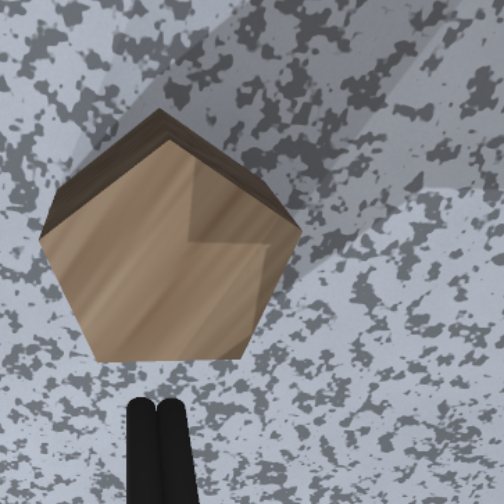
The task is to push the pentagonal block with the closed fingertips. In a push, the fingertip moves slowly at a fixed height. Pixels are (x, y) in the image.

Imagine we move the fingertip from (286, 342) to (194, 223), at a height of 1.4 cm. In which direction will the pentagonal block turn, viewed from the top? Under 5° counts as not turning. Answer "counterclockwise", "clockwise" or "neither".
counterclockwise
